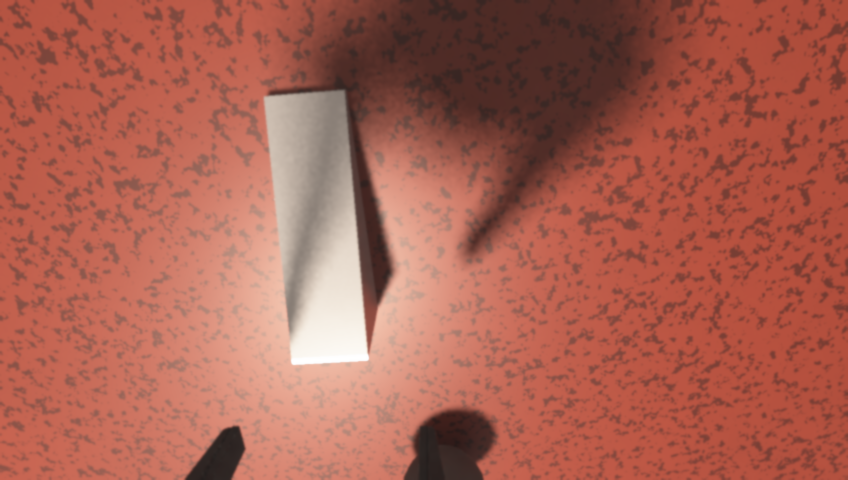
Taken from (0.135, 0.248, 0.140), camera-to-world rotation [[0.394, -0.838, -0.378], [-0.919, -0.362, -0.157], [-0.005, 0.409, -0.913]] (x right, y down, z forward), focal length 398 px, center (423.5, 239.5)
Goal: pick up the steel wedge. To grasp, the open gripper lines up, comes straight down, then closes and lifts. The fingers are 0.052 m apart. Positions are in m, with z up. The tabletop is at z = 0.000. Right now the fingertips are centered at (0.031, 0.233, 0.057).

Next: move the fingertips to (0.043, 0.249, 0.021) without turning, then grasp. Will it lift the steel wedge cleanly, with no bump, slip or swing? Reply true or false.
true

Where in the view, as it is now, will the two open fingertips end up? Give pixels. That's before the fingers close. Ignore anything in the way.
(251, 317) and (395, 316)

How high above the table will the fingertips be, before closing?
0.021 m

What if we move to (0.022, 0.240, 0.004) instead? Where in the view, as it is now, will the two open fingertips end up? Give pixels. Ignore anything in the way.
(275, 339) and (398, 338)

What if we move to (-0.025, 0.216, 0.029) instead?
(281, 479) and (405, 479)

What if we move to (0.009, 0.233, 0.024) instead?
(266, 399) and (399, 399)
